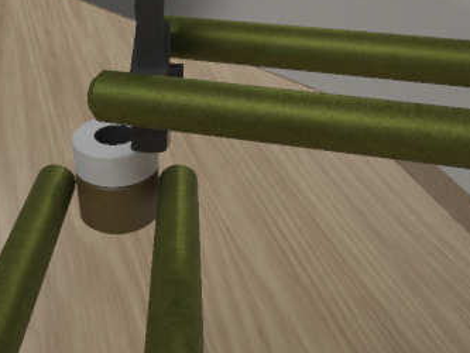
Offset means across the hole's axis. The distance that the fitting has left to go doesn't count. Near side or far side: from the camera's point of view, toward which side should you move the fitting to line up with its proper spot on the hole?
Far side
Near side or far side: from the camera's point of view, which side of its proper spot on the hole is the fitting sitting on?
Near side
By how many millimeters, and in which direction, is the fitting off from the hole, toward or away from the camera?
8 mm toward the camera
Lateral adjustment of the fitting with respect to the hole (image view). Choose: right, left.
Left
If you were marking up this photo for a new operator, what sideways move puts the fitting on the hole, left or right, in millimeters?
Left, 9 mm
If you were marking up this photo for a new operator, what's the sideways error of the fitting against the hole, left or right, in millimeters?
Right, 9 mm
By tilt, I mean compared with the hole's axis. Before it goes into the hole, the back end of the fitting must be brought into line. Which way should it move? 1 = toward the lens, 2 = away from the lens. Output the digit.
2
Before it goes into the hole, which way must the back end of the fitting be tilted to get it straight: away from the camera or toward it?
The back end must be tilted 10.4° away from the camera.
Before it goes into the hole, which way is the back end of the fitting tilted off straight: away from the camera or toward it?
The back end is tilted 10.4° toward the camera.
